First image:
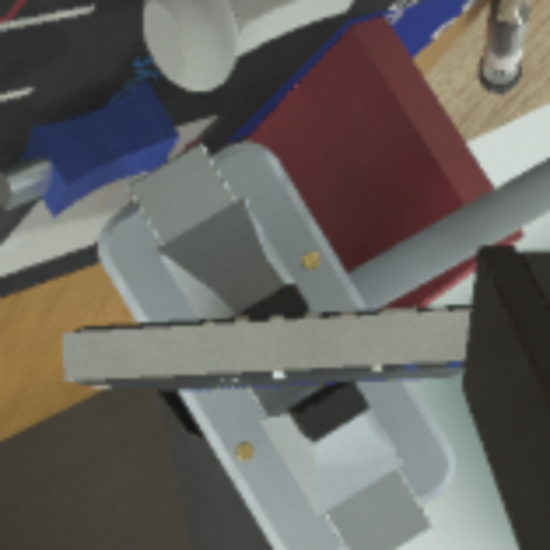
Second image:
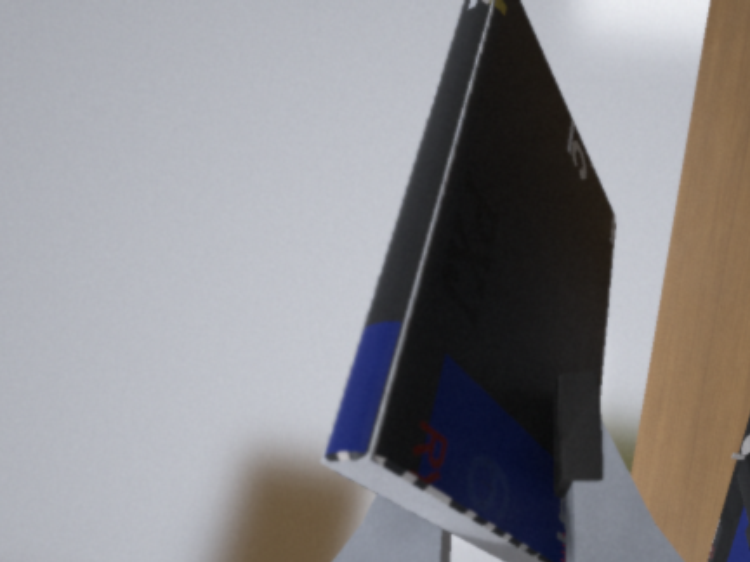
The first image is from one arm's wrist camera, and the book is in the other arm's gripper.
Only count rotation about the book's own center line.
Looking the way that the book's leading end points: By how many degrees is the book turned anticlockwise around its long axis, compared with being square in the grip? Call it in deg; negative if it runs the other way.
28
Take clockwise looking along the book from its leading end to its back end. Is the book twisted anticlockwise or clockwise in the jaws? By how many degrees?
28° clockwise
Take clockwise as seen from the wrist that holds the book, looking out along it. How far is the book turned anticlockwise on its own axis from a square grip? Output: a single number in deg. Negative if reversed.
28
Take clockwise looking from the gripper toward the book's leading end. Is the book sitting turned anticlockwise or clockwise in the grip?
anticlockwise
